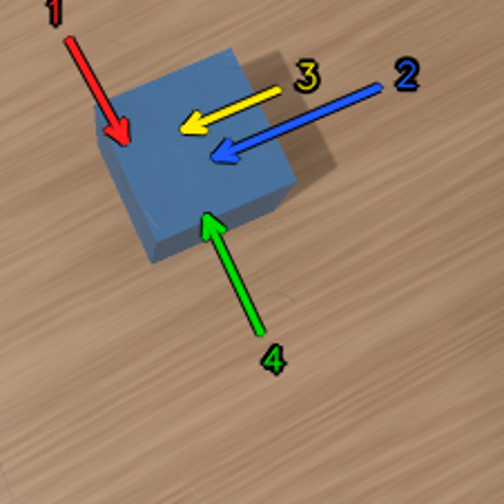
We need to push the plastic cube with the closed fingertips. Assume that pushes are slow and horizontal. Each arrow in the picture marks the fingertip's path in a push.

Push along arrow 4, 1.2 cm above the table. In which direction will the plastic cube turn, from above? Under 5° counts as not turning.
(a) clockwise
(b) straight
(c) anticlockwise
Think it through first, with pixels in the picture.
The push goes from (260, 332) to (206, 217).
In the picture, it goes mostly up.
The center of mass is at (189, 161). Projected to the push's height, it's at (187, 169).
The push's line passes through the center of mass.
Pushing up, through the center of mass, slides it with almost no turn.
Answer: b
